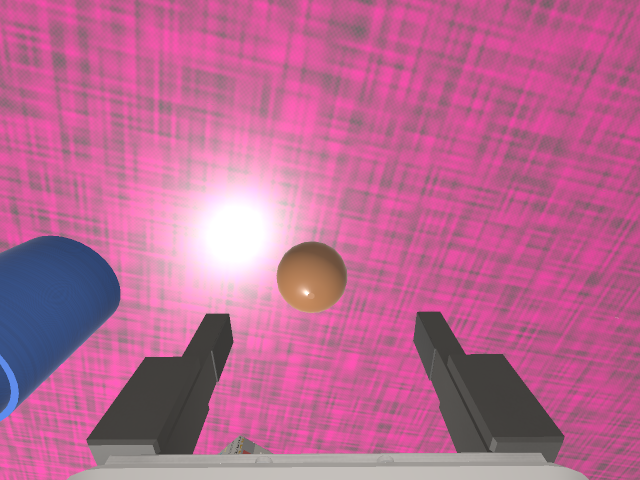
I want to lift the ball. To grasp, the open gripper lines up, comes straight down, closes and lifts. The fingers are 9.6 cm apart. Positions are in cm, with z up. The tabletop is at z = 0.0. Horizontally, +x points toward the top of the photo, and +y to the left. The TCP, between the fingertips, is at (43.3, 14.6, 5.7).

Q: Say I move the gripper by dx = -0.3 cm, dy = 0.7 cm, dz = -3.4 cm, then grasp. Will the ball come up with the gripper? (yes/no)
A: yes
